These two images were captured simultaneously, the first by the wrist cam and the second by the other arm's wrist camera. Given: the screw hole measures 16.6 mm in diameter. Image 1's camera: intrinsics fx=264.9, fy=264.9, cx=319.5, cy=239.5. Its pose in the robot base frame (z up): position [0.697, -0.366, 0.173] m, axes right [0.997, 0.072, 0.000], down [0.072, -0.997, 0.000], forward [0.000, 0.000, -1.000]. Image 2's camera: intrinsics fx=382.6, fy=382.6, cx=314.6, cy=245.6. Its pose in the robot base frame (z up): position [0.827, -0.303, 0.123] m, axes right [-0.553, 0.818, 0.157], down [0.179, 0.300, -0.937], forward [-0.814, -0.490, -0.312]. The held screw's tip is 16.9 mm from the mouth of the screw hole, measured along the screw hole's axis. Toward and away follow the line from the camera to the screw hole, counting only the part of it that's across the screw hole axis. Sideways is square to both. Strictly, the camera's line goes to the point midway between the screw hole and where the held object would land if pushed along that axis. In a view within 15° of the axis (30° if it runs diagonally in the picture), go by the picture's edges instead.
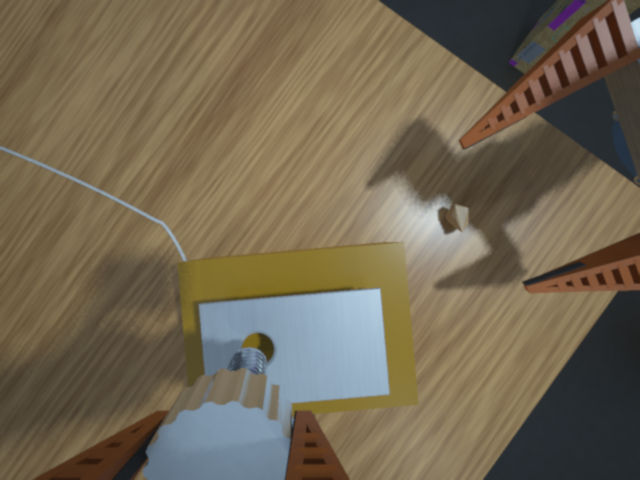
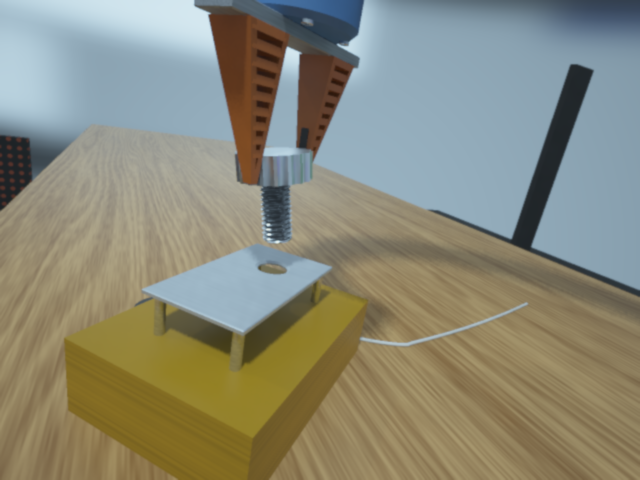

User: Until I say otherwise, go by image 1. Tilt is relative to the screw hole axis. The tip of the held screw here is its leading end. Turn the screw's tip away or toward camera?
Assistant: away
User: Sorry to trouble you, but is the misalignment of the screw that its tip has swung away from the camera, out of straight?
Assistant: No
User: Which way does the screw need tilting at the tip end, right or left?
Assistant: Right
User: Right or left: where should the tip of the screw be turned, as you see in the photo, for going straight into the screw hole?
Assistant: right
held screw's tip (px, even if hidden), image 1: (248, 363)
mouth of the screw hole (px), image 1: (257, 349)
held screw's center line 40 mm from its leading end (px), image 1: (226, 446)
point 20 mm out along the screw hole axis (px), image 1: (246, 369)
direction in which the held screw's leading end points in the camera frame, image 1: [-0.11, -0.13, 0.99]
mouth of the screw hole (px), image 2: (272, 267)
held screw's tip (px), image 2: (277, 239)
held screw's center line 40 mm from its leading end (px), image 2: (274, 163)
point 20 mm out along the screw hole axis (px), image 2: (277, 232)
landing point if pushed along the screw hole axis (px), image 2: (273, 267)
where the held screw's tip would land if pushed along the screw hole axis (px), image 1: (257, 347)
